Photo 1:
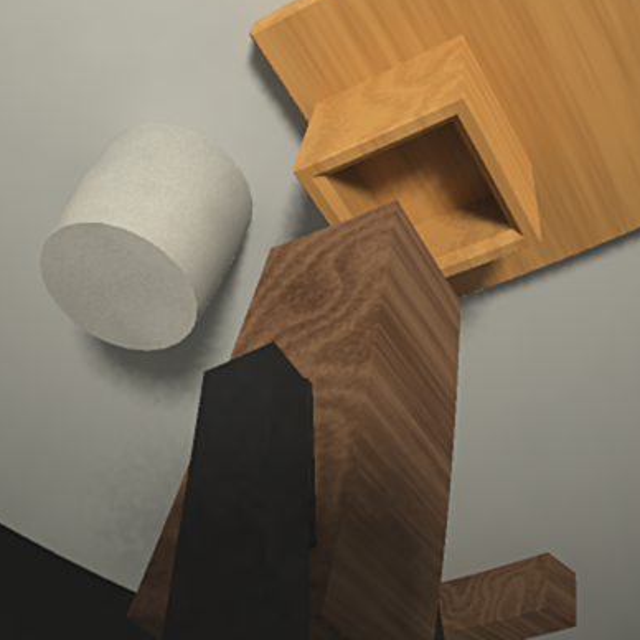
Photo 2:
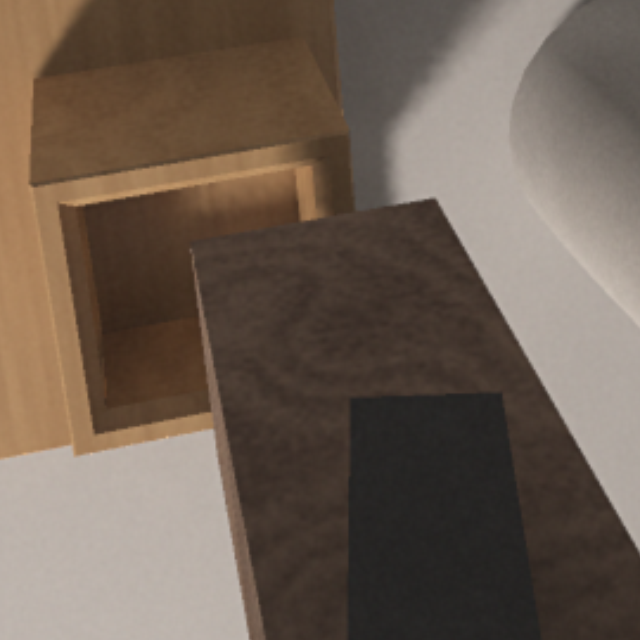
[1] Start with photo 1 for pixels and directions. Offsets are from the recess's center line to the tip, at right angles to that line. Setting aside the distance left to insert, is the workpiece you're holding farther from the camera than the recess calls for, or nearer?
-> Farther
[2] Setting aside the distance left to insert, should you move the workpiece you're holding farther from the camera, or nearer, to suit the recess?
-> Nearer
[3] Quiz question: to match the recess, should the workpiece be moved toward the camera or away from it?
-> Toward it
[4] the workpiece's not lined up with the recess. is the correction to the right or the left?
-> to the right
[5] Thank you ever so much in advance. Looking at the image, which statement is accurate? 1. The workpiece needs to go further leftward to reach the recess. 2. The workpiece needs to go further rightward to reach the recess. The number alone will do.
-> 2
